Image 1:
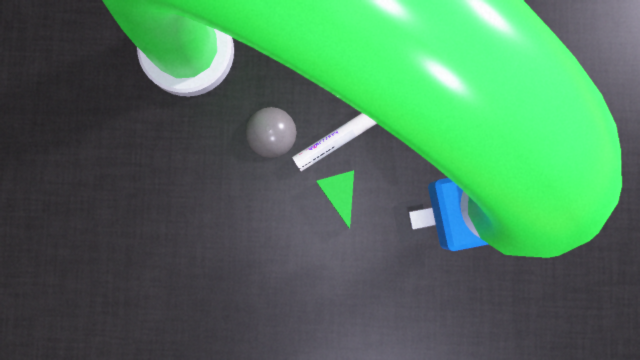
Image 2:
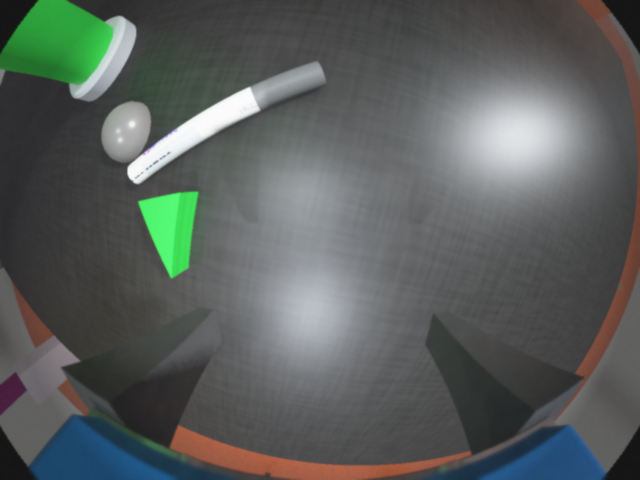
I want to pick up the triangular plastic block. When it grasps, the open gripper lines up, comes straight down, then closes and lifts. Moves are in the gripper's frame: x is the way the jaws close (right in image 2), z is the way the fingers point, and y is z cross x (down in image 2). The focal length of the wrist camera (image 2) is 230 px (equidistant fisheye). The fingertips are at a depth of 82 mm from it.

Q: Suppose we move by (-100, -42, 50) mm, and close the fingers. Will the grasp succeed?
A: Yes.
